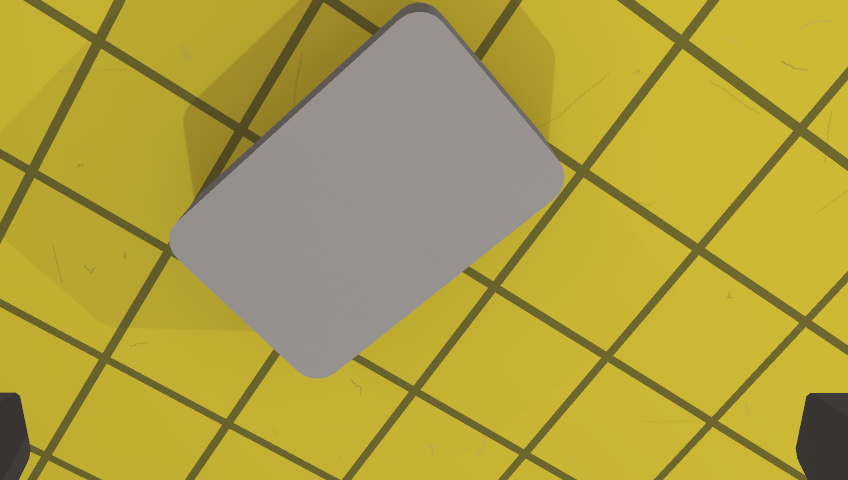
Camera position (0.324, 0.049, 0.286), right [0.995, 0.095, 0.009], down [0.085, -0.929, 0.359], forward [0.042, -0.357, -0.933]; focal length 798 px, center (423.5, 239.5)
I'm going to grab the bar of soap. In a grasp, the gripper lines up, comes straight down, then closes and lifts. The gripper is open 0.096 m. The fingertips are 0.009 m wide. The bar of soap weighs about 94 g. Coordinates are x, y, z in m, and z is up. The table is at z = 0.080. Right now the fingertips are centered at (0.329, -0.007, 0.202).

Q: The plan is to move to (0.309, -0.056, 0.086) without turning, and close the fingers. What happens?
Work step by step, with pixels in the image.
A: Open fingertips: (155, 326) and (499, 327)
Their height above the table: 0.006 m
Way in: clear.
The fingers overlap it by 0.019 m from their tips.
They meet a corner or a slope.
That's too steep for friction to hold.
Answer: It slips out as the fingers close.

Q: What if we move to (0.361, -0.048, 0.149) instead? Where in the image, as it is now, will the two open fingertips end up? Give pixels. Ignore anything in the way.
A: (317, 455) and (784, 455)

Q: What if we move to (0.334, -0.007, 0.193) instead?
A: (92, 386) and (805, 386)

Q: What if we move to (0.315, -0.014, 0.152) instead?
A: (74, 291) and (598, 292)
